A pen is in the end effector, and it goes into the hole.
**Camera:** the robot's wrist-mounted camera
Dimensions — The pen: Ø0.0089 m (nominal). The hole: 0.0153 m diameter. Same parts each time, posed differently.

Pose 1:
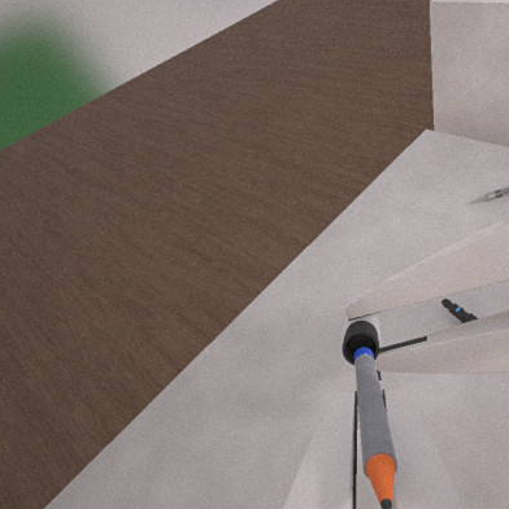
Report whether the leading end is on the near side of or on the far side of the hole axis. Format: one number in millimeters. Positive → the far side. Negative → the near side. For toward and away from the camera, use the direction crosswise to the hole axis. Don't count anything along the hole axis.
1
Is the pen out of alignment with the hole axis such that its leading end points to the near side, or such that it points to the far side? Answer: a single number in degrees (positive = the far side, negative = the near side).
-4
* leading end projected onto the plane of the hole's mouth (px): (363, 350)

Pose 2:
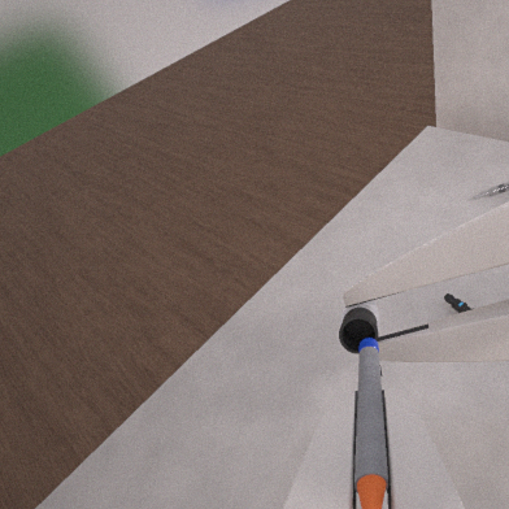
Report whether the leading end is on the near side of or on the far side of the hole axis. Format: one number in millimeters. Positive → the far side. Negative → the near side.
4
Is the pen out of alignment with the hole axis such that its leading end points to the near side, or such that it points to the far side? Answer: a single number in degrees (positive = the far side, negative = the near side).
-13
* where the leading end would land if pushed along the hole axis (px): (368, 344)
